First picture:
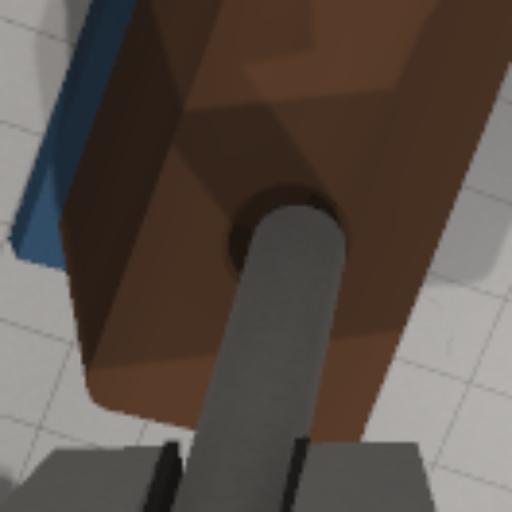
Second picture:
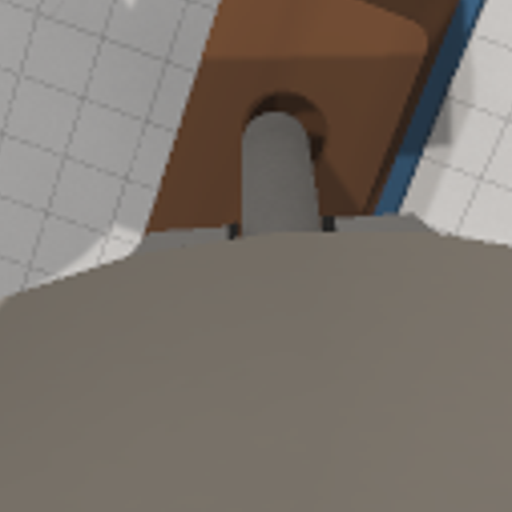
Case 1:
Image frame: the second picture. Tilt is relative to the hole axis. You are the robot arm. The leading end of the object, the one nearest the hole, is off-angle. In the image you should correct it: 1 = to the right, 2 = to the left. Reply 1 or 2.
1
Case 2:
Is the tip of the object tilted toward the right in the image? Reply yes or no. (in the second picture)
no
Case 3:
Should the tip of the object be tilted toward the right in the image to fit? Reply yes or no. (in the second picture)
yes
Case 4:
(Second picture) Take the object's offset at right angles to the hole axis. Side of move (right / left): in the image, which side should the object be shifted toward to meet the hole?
Right
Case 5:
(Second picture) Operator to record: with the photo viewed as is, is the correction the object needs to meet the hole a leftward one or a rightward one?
Rightward
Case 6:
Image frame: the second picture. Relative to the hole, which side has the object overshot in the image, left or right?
Left
